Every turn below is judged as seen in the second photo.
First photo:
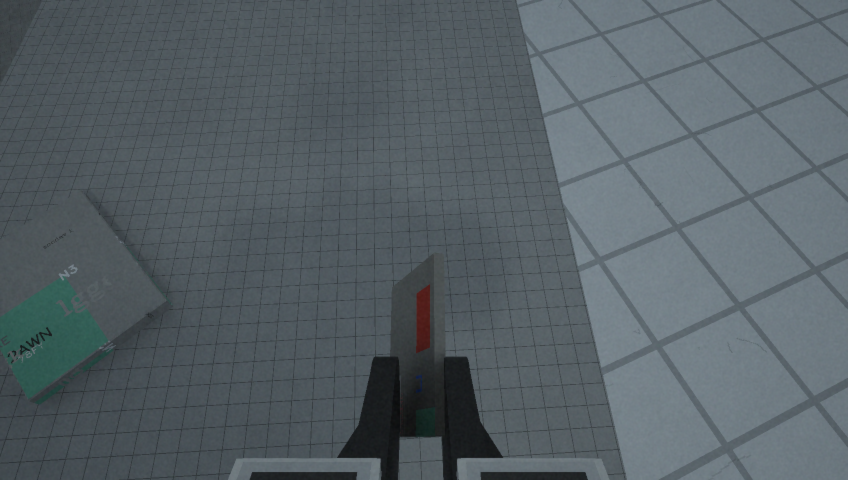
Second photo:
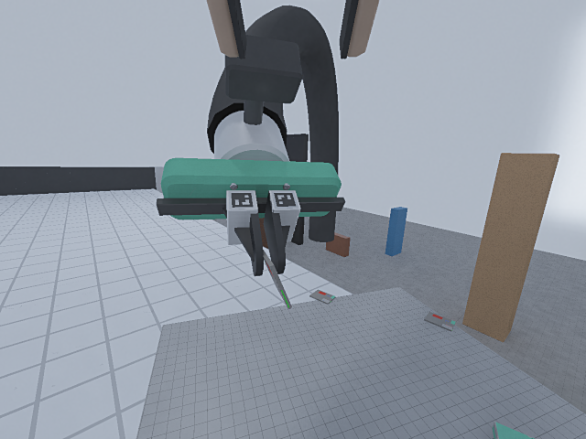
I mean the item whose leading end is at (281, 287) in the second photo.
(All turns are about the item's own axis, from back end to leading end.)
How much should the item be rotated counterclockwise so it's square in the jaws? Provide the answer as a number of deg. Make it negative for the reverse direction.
-22
